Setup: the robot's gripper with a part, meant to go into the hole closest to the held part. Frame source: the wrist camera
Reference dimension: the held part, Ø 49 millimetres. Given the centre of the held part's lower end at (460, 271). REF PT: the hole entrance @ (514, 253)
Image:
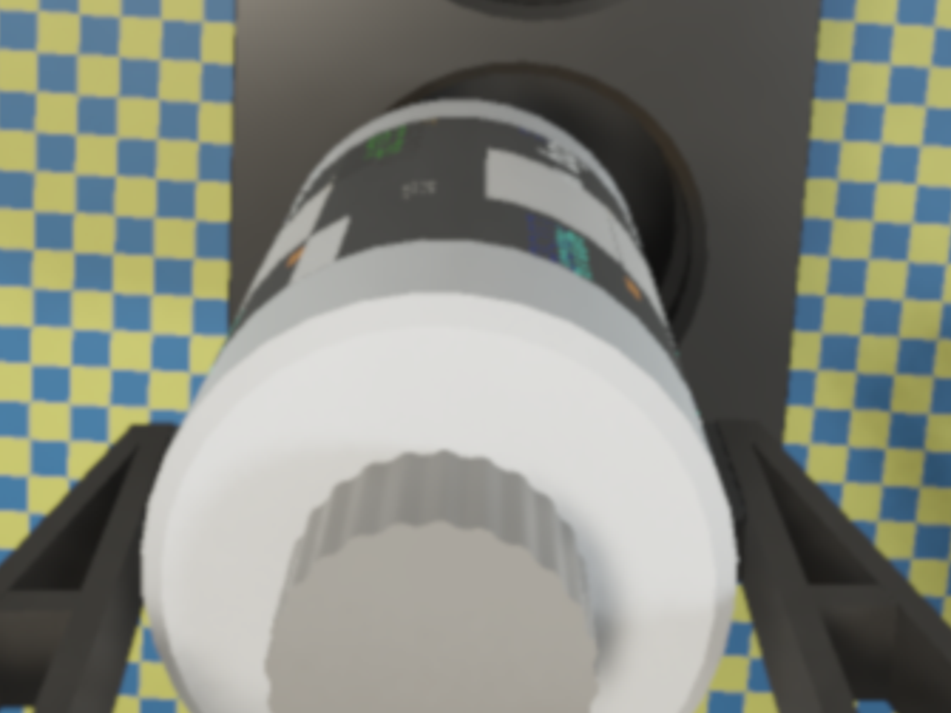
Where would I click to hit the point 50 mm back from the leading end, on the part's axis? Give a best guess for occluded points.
(449, 421)
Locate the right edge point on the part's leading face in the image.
(622, 255)
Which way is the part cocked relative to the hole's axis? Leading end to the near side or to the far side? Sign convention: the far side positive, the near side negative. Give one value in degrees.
-1
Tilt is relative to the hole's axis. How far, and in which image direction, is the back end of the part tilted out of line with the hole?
2° to the left
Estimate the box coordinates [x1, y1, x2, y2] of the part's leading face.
[297, 112, 623, 425]
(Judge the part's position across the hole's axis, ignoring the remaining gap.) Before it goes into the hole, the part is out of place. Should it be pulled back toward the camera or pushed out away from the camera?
Pushed out
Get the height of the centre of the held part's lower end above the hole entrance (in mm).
9.7 mm
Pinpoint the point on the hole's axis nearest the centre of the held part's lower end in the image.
(518, 273)
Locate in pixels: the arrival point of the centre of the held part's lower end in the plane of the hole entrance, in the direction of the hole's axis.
(459, 251)
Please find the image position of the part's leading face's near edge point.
(442, 112)
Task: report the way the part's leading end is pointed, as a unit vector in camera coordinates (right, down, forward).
[0.02, -0.17, 0.98]
